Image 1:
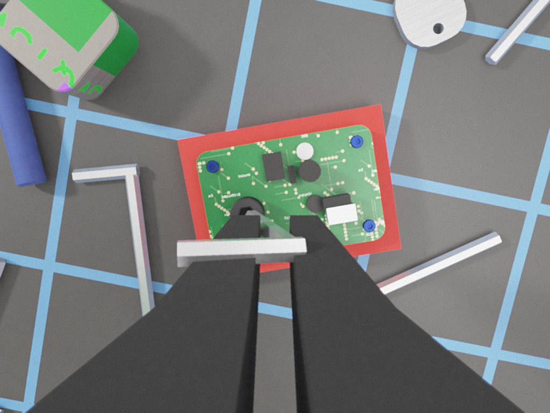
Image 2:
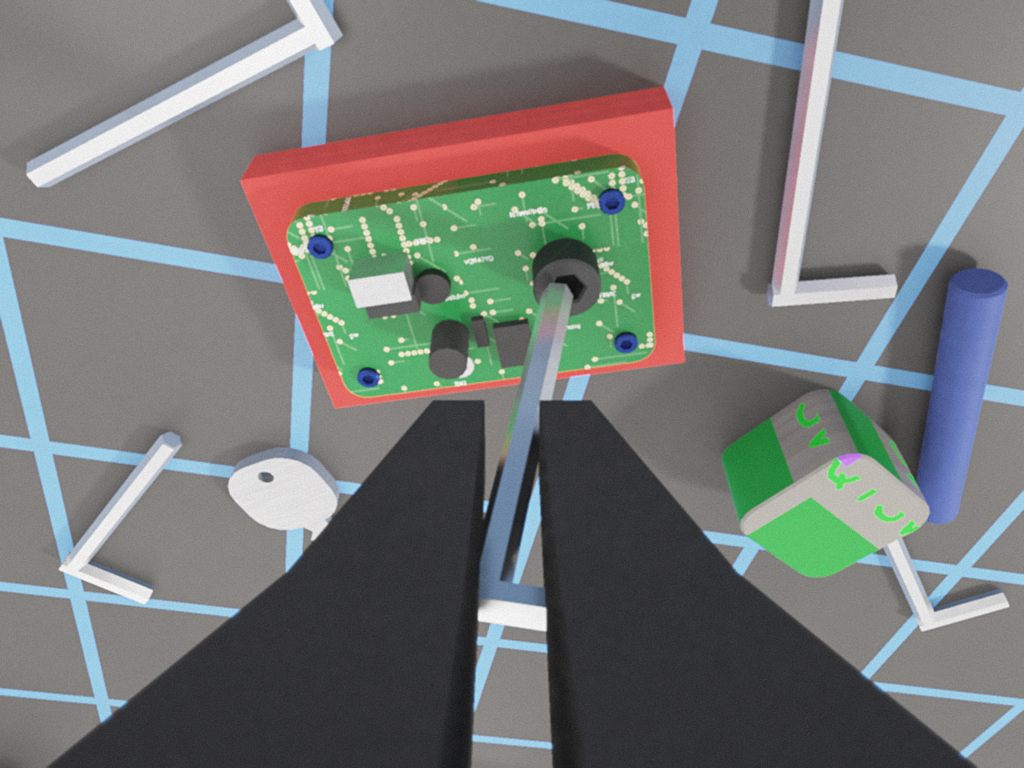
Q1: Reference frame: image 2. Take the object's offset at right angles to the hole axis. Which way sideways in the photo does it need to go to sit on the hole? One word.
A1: right
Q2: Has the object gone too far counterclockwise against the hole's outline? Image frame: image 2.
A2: No
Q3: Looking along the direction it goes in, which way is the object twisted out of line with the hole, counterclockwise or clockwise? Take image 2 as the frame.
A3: It's twisted 10° clockwise out of line.
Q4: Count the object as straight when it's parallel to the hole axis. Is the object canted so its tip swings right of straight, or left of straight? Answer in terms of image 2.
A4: Right
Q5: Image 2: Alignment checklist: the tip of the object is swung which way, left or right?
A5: right
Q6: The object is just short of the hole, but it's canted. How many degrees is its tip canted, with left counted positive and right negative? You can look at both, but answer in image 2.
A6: -10°
